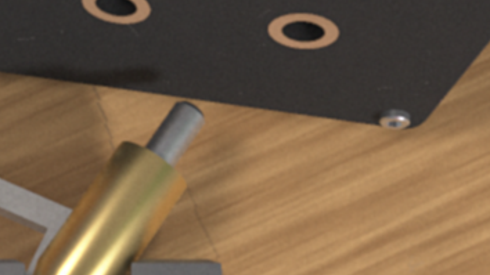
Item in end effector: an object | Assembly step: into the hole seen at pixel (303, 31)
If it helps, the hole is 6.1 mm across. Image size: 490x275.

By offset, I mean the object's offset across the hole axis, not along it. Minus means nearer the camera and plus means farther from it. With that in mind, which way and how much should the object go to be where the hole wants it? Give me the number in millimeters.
-13.7 mm
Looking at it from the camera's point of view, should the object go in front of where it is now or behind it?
front
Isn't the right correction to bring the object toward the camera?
Yes
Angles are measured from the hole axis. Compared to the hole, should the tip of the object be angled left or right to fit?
Left.
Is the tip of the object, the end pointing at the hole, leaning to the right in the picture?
Yes
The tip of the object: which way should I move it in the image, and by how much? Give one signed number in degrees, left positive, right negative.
25°
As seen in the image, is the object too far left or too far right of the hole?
Too far left
